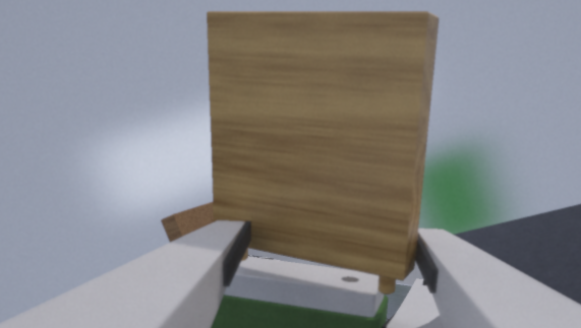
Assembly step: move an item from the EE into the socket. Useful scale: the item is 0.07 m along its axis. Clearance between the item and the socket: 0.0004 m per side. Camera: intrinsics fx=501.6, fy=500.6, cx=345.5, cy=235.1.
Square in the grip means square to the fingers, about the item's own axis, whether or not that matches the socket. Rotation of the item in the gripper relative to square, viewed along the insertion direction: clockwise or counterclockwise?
Clockwise
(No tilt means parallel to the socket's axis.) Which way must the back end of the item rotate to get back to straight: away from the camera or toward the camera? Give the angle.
Away from the camera, 5°
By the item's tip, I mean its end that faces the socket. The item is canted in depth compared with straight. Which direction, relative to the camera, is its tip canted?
Away from the camera
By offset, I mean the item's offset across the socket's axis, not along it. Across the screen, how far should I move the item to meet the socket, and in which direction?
10 mm to the left
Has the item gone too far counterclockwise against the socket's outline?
No
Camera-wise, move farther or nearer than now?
Farther
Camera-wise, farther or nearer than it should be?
Nearer
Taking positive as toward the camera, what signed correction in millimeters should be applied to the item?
-11 mm
